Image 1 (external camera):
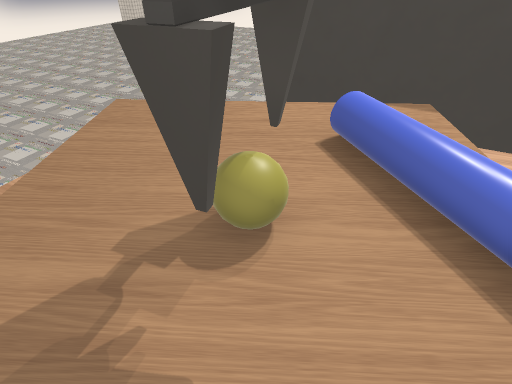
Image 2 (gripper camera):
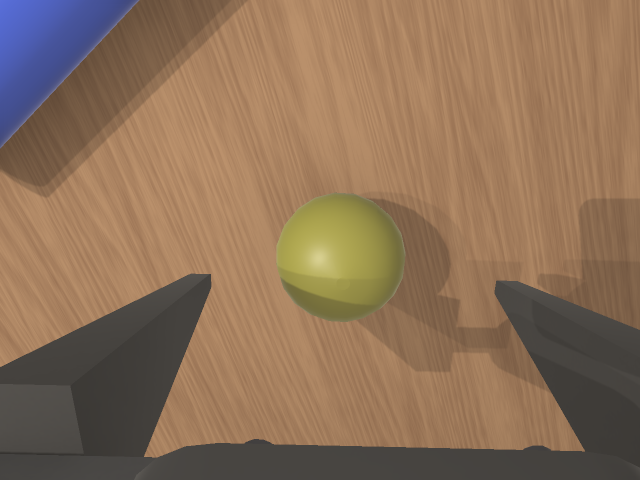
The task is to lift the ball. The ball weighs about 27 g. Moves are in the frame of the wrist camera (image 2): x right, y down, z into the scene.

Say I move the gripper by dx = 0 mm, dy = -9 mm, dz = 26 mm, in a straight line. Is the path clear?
Yes

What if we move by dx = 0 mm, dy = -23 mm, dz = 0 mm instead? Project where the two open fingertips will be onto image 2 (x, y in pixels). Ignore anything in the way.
(211, 201) and (495, 207)

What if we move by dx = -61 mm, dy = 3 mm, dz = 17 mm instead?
(42, 284) and (291, 289)

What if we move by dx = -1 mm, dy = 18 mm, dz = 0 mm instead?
(207, 342) and (491, 348)

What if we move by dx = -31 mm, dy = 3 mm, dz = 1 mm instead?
(106, 288) and (389, 295)

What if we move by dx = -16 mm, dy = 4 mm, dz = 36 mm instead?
(193, 281) and (413, 286)

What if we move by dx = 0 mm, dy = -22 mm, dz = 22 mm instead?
(227, 212) and (468, 217)
